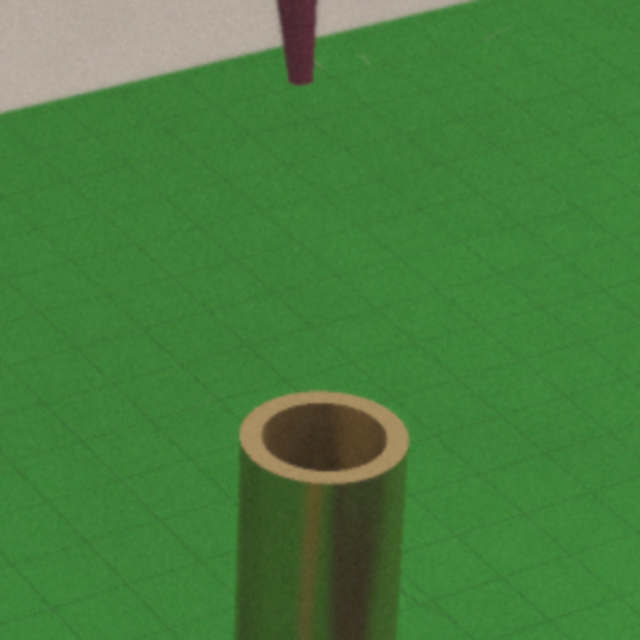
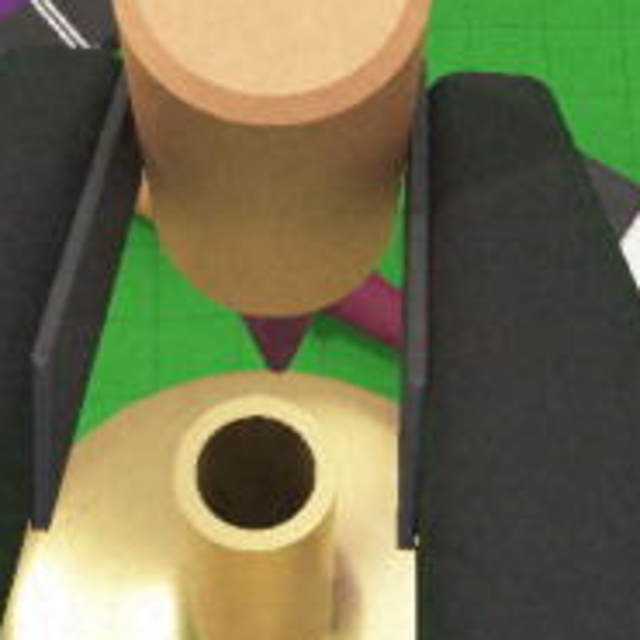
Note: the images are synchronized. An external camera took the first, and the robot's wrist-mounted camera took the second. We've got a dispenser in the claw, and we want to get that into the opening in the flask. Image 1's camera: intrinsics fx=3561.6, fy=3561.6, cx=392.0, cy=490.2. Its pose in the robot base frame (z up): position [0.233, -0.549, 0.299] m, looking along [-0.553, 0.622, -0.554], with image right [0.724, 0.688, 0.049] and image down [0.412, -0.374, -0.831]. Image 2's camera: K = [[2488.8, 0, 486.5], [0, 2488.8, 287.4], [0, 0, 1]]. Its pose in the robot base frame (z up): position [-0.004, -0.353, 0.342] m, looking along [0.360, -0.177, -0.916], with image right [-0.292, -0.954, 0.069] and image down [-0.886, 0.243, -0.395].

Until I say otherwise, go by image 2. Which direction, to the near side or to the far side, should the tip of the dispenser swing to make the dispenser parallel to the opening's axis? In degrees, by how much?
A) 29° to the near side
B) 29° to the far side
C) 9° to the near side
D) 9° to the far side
C
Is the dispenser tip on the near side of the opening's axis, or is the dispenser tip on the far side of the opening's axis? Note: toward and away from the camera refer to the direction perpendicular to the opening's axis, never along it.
near side
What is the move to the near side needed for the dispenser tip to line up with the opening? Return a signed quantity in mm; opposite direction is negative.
-3
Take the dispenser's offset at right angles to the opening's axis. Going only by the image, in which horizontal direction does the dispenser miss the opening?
Rightward
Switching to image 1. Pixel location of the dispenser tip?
(301, 81)
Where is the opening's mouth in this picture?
(324, 436)
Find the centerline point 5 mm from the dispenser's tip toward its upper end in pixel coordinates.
(297, 19)
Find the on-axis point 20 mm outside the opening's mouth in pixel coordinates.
(334, 225)
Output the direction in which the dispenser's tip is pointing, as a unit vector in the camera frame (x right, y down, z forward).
[0.04, 0.90, 0.44]
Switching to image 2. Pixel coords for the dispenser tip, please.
(278, 360)
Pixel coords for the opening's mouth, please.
(256, 472)
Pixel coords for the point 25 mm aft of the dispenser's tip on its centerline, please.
(276, 275)
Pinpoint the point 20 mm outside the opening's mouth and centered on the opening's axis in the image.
(252, 389)
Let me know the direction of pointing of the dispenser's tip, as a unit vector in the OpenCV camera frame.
[-0.08, 0.25, 0.97]
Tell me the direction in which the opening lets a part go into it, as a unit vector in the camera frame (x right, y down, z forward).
[-0.07, 0.40, 0.92]
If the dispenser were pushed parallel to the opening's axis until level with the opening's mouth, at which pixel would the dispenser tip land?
(280, 499)
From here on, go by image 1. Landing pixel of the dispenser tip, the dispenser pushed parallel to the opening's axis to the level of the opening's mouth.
(287, 428)
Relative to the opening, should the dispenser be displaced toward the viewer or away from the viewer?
Toward the viewer
